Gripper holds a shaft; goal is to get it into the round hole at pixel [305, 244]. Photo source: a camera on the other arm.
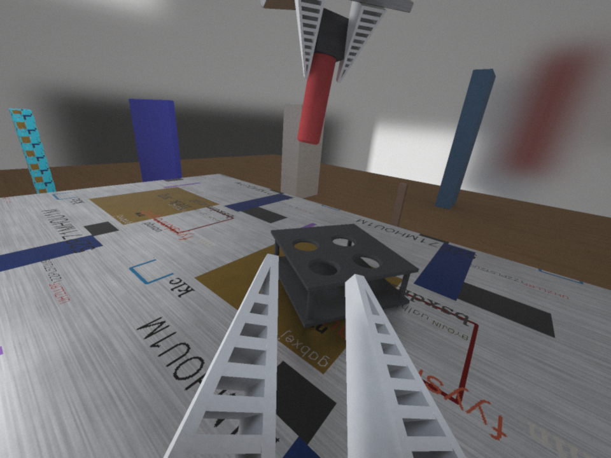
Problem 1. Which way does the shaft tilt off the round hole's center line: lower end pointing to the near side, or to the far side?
Near side
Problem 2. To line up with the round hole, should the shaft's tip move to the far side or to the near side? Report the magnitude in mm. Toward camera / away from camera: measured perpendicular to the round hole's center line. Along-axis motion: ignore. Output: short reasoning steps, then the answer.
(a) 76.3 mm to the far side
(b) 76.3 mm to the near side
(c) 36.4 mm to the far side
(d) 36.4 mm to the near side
Lower end at (307, 143), round hole at (305, 244)
Gap along the axis ≈ 85.7 mm
Pushed straight in, it lands at (301, 228)
Its miss has a component of 15.3 px to the far side
Scale that way ≈ 0.42 px/mm
Offset = 15.3 / 0.42 = 36.4 mm
Final answer: d
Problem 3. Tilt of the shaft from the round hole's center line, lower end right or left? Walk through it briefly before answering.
Lower end at (307, 143)
50 mm back along its center line: (319, 82)
If it were straight, that would be at (312, 81)
The difference has a component of 6.7 px right
At about 1.18 px/mm, that's 6.7 / 1.18 = 5.7 mm
Its back end leans asin(5.7 / 50) = 7° that way, so its lower end points left
Final answer: Left
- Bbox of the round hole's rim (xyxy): [294, 239, 317, 249]
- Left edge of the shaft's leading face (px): (298, 141)
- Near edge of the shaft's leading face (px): (307, 143)
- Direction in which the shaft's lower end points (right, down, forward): [-0.19, 0.92, 0.35]
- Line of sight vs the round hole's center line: 64 degrees
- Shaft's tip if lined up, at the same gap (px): (314, 146)
